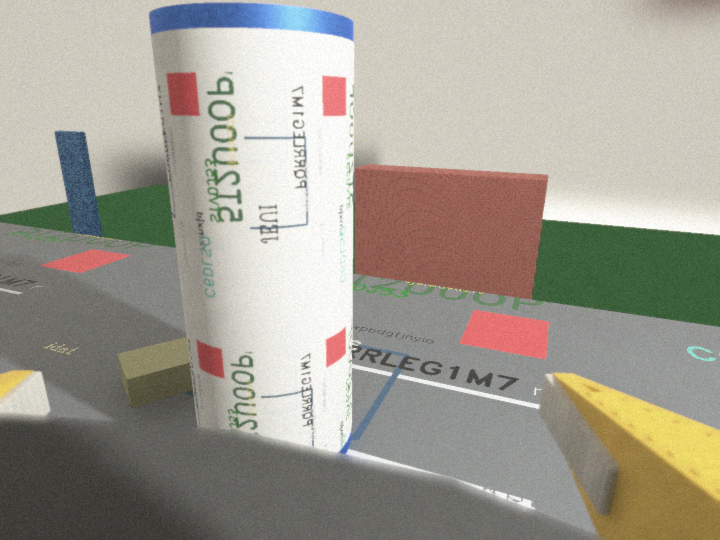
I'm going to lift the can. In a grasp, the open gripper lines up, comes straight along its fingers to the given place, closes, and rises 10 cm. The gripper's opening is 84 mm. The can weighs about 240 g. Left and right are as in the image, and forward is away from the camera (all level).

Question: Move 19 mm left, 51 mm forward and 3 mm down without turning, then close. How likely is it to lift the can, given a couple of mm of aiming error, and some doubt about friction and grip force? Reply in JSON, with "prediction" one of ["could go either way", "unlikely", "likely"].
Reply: {"prediction": "unlikely"}

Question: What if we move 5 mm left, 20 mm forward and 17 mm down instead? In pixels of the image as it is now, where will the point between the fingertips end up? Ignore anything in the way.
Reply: (286, 406)

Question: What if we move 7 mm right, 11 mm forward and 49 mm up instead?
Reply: (340, 89)
